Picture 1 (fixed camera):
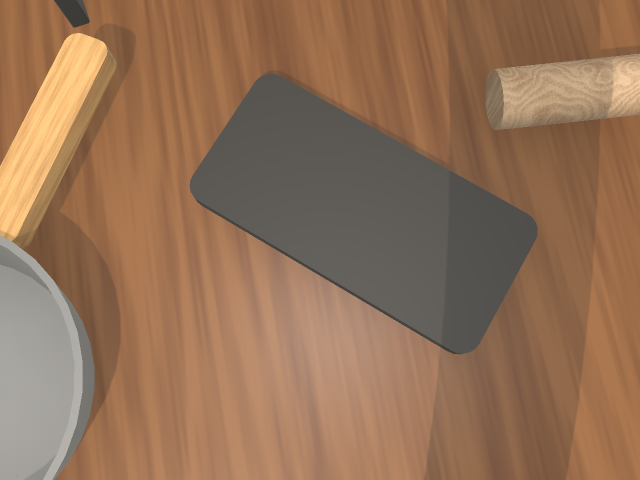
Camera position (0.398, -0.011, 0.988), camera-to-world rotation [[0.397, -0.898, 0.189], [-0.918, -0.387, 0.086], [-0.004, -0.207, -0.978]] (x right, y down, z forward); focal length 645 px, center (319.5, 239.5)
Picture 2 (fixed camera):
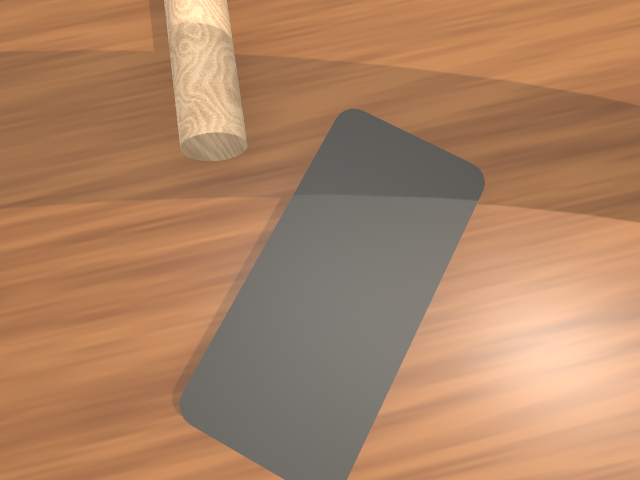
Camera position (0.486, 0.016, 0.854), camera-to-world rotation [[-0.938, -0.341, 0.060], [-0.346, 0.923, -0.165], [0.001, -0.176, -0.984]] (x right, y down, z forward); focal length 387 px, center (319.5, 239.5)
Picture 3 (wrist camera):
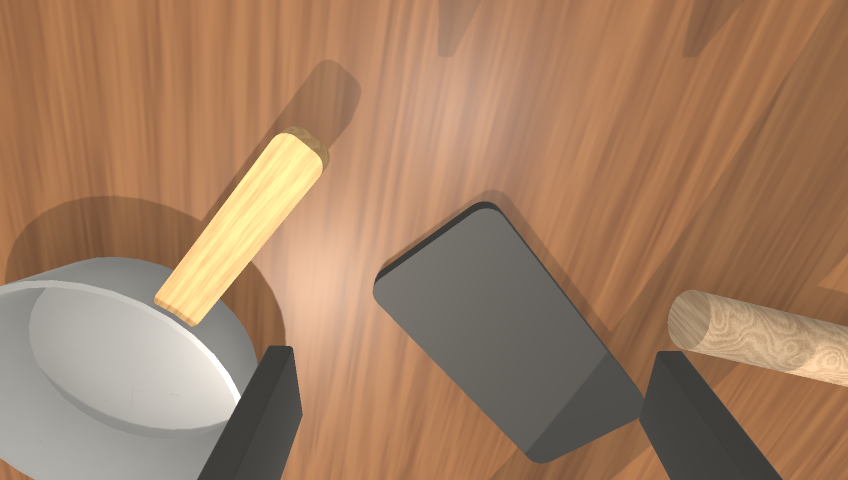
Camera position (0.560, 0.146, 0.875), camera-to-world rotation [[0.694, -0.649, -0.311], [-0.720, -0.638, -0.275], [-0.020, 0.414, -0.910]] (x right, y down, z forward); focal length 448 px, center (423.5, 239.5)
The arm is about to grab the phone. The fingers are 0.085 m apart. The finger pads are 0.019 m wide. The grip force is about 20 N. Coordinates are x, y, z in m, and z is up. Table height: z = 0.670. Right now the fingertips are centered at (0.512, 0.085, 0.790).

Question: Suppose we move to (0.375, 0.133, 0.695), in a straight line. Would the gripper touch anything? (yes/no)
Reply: no
